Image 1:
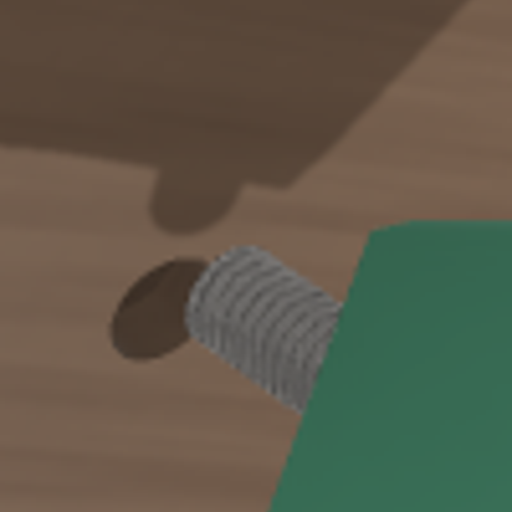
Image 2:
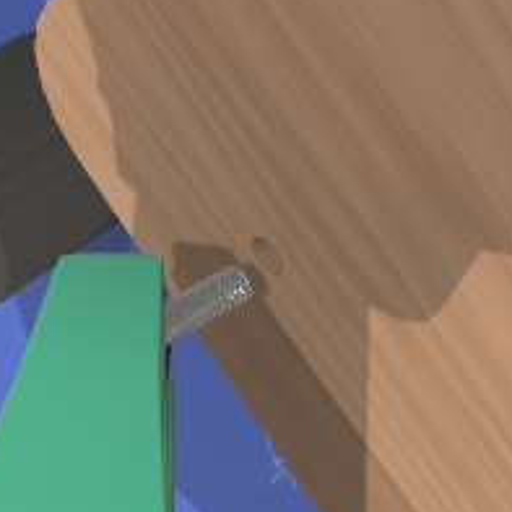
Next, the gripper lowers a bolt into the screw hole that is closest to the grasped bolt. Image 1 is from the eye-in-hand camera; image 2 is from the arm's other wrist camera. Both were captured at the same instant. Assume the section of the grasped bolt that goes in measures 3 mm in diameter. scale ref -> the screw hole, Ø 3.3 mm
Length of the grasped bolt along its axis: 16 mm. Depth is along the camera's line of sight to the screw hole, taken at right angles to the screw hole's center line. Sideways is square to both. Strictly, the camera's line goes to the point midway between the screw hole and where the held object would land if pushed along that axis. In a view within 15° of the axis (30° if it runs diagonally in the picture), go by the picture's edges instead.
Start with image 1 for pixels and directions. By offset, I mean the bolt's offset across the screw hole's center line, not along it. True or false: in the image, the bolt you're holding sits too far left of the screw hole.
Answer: False

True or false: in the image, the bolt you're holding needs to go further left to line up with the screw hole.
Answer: True

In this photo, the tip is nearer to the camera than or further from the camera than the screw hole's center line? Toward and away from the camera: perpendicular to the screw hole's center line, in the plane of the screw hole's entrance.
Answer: nearer

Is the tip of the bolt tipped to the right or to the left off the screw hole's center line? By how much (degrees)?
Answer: left, 9 degrees
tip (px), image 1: (226, 292)
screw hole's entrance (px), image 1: (165, 309)
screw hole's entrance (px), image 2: (267, 255)
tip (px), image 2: (241, 281)
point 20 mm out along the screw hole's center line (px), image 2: (65, 408)
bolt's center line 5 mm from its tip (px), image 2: (186, 312)
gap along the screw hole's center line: 2.0 mm
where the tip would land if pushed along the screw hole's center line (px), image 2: (260, 267)
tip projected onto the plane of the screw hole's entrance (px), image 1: (185, 247)
